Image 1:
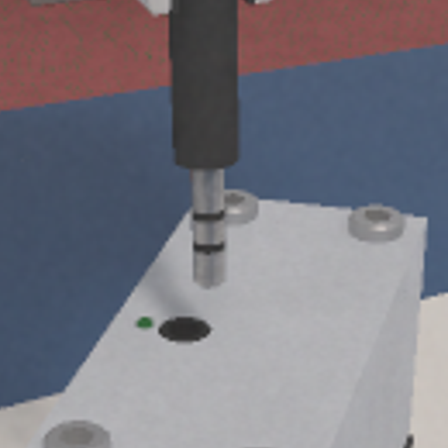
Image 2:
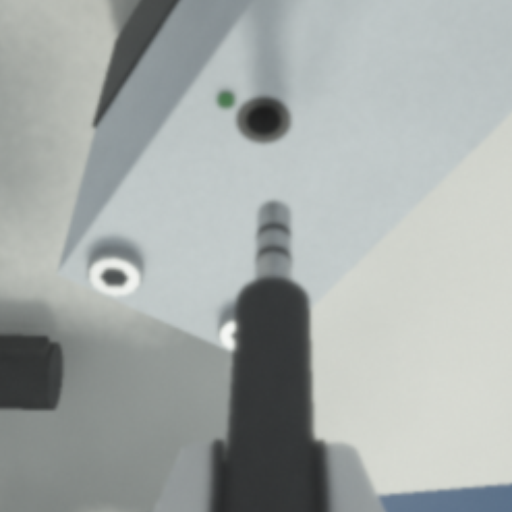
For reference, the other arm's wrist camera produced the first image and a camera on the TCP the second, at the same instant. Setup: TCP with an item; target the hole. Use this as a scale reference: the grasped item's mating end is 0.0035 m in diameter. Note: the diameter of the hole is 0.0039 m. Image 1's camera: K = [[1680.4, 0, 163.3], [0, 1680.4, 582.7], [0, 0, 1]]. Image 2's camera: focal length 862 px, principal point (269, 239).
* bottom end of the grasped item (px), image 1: (210, 283)
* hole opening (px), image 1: (184, 329)
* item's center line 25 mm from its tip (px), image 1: (203, 51)
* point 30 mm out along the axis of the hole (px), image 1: (182, 68)
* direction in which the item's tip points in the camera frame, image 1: [0.04, 0.82, 0.57]
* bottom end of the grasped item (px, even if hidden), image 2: (274, 210)
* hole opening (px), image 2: (263, 120)
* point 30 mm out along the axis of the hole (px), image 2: (261, 328)
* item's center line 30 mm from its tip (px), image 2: (270, 448)
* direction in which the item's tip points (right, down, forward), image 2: [0.01, -0.63, 0.77]
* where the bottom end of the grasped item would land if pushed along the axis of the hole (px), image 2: (274, 163)
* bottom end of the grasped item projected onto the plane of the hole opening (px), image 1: (210, 351)
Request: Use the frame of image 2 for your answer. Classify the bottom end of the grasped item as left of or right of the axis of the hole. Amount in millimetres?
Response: right, 1.1 mm
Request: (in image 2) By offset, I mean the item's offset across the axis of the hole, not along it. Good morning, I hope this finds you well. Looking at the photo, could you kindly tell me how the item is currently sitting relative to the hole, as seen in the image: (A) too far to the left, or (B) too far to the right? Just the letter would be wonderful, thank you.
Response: B
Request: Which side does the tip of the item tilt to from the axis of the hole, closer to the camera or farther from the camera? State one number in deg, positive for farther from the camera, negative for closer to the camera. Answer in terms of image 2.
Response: 2
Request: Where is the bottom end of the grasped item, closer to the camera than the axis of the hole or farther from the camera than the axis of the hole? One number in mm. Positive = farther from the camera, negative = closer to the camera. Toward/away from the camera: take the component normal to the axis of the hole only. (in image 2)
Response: 5.7
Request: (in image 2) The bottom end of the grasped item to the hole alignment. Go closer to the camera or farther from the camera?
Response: closer
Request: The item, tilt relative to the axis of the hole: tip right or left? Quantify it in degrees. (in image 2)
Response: right, 1°
